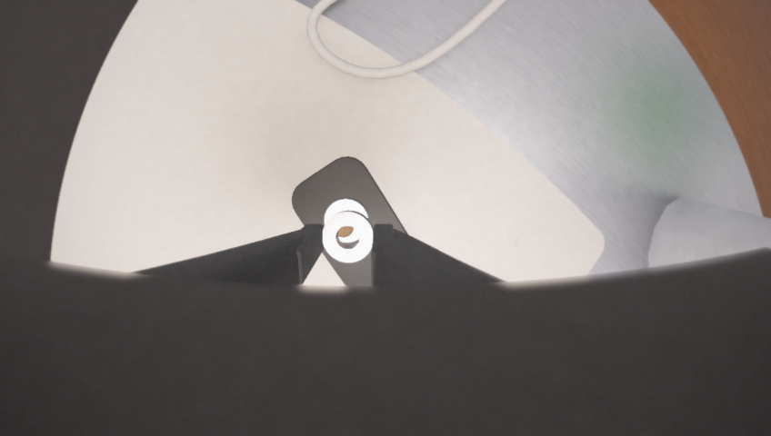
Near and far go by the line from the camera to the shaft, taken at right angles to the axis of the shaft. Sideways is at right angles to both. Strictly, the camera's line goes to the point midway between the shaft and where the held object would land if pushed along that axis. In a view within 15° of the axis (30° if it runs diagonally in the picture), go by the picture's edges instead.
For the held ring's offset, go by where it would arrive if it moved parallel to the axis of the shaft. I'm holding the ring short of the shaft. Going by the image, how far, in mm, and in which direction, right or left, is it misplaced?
4.0 mm, right
